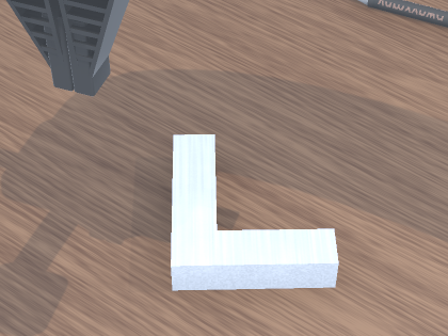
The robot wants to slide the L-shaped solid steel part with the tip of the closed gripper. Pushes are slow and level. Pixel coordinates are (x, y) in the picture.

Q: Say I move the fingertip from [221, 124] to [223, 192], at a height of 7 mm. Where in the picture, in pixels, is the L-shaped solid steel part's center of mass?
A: [225, 227]

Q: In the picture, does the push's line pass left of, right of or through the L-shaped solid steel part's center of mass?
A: Through it

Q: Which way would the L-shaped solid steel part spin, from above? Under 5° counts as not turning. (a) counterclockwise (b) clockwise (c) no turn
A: c
